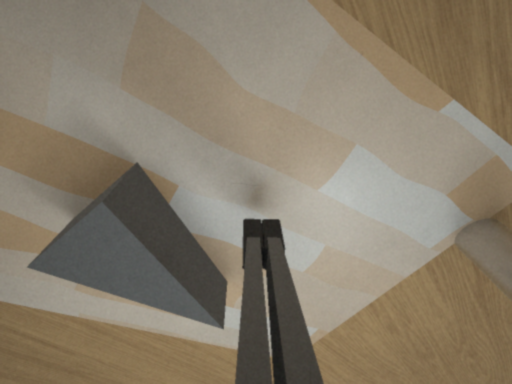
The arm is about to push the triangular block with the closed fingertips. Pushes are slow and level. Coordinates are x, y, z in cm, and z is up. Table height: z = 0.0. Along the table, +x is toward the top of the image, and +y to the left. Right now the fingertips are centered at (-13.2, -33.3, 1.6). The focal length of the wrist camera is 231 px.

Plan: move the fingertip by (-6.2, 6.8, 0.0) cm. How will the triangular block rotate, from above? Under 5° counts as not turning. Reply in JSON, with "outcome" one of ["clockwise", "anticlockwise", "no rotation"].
{"outcome": "clockwise"}

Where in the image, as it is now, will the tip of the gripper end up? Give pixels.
(159, 300)

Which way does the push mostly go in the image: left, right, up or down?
left

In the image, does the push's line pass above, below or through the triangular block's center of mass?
Below it

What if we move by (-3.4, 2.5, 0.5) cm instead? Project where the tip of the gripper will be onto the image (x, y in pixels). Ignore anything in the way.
(218, 278)
